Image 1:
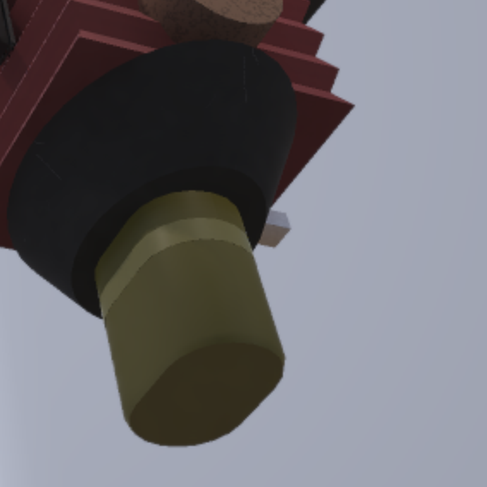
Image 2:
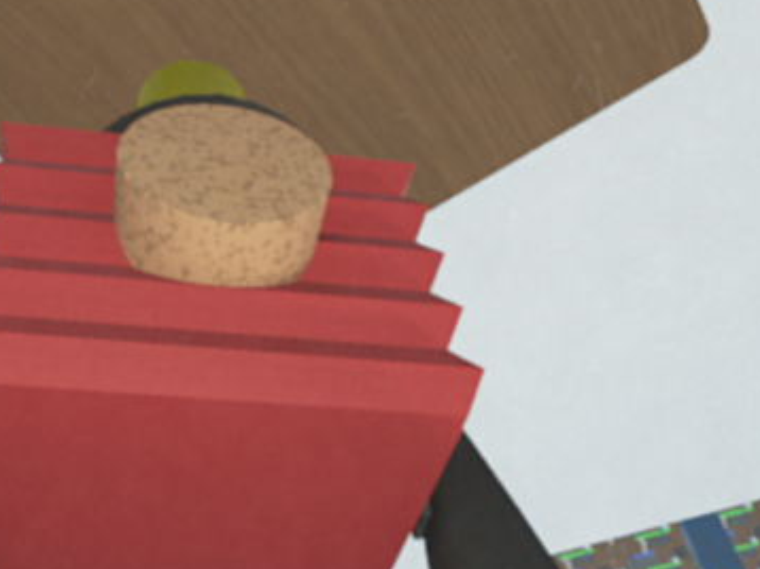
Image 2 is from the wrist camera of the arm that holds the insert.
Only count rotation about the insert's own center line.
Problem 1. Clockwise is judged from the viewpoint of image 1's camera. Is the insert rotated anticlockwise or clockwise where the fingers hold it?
Anticlockwise

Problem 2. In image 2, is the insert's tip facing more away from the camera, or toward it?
Away

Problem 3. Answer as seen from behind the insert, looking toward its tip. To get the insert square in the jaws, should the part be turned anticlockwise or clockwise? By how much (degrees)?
Anticlockwise, 6°
